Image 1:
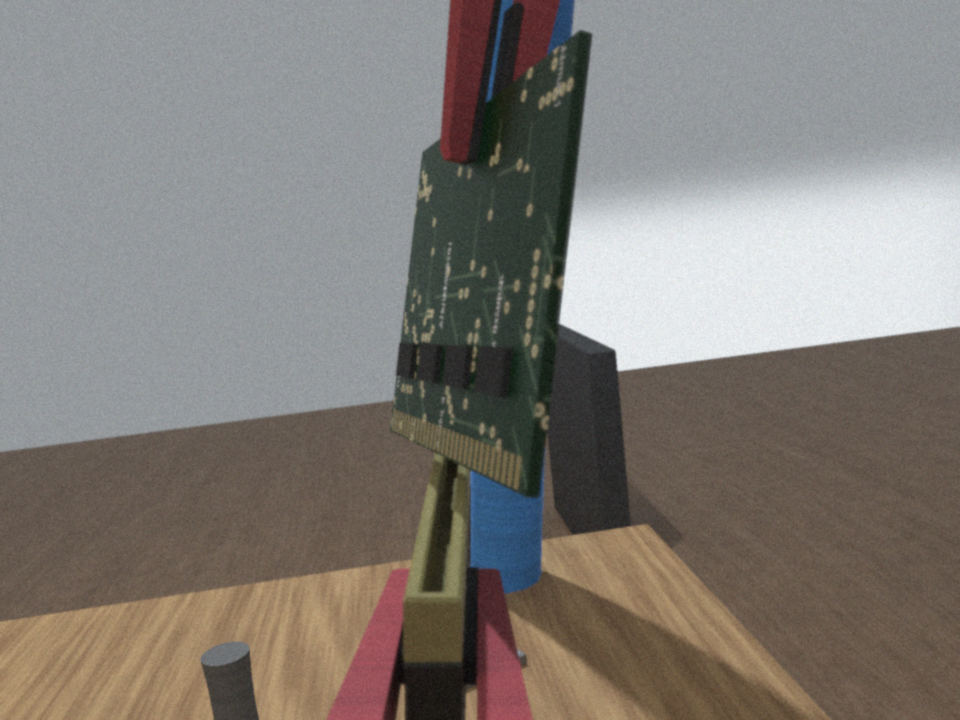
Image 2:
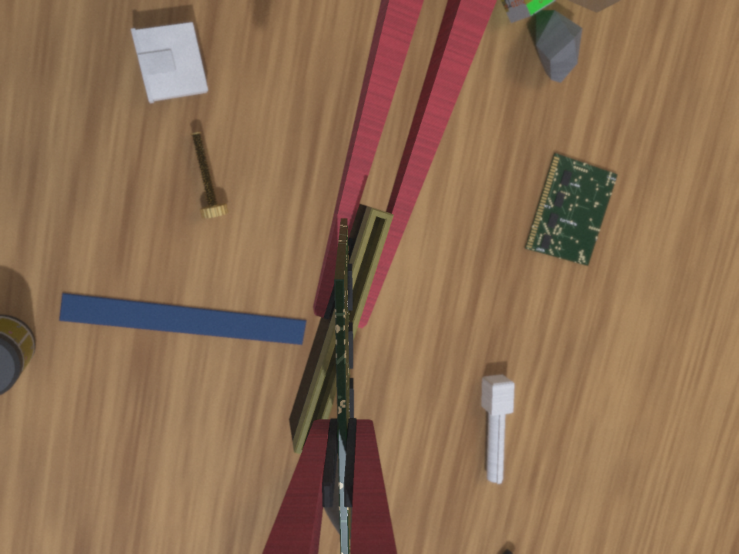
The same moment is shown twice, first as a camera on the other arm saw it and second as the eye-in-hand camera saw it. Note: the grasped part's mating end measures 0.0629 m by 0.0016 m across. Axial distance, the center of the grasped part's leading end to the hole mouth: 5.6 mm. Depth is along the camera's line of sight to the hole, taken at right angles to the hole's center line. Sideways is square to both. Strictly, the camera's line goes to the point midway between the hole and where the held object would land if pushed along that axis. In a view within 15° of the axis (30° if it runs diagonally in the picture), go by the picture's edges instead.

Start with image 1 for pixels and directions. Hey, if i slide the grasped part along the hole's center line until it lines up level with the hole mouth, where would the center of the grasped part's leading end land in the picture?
(446, 494)

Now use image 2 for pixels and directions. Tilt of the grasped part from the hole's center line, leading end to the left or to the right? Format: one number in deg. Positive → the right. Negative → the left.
+11.3

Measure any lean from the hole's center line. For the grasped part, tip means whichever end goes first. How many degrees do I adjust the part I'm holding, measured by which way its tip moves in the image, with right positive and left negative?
-11.3°

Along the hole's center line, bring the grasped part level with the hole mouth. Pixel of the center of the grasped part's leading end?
(343, 336)

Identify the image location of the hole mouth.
(343, 336)

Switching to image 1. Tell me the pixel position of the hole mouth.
(446, 495)

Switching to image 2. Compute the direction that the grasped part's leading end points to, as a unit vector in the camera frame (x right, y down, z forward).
[-0.02, -0.29, 0.96]

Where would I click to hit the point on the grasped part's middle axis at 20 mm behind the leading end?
(345, 377)

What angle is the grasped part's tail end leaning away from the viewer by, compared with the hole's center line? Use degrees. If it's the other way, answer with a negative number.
+1.9

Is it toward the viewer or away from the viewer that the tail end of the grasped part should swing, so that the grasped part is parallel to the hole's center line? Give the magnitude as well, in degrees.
1.9° toward

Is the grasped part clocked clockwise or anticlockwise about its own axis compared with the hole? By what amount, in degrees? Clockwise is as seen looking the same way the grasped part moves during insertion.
19.0° anticlockwise

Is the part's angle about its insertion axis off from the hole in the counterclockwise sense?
Yes.

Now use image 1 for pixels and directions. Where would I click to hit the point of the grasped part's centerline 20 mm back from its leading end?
(462, 316)

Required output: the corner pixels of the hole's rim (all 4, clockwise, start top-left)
(446, 439), (460, 439), (445, 590), (421, 590)

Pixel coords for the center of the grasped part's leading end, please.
(446, 456)

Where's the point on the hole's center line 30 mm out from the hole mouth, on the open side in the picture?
(444, 283)

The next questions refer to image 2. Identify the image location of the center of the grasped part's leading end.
(346, 342)

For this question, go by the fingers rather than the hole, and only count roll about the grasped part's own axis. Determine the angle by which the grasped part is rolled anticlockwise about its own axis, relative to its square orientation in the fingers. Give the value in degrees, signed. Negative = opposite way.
0.0

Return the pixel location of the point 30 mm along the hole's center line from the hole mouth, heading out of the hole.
(363, 372)

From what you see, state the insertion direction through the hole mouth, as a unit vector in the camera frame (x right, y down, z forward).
[-0.18, -0.17, 0.97]
